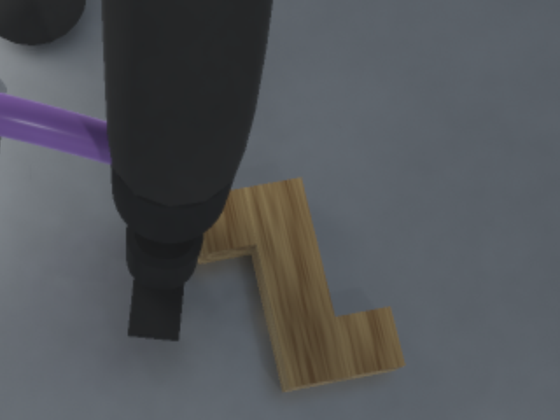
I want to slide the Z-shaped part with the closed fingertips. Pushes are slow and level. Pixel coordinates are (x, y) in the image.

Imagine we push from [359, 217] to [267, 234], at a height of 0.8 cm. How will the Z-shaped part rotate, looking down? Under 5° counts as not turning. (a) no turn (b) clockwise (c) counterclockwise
c
